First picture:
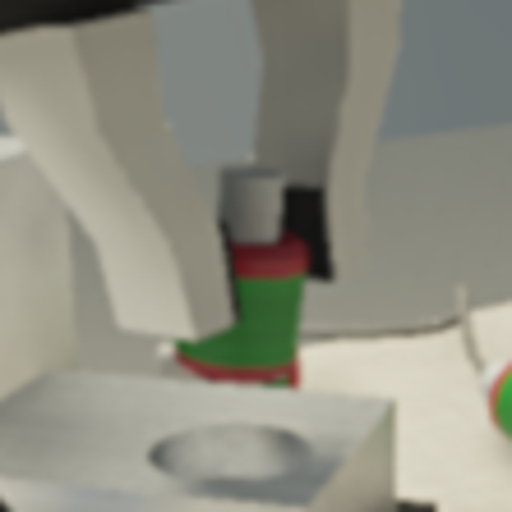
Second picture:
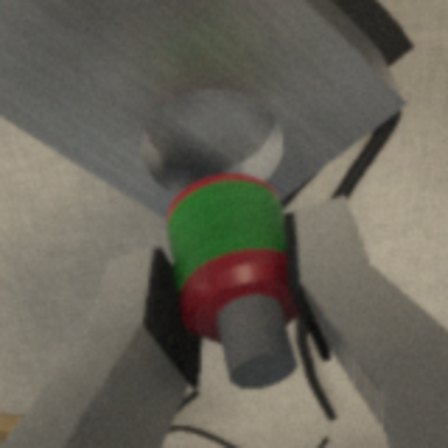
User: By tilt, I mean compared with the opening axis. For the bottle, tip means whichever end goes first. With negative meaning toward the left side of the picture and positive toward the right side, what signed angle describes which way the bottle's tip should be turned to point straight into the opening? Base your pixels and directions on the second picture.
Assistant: +6°

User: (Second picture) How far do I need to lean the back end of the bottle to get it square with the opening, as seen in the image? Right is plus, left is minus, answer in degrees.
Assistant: -6°

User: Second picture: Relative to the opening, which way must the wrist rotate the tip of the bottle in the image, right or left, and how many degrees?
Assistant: Right, 6 degrees

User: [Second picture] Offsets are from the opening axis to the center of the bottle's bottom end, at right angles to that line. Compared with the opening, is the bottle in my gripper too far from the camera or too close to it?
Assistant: It's too far from the camera.

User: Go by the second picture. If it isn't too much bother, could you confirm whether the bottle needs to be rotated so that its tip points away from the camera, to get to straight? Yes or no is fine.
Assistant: Yes

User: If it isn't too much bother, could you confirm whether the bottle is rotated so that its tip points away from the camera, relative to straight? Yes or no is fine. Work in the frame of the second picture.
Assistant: No

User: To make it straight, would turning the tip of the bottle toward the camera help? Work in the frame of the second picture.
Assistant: No
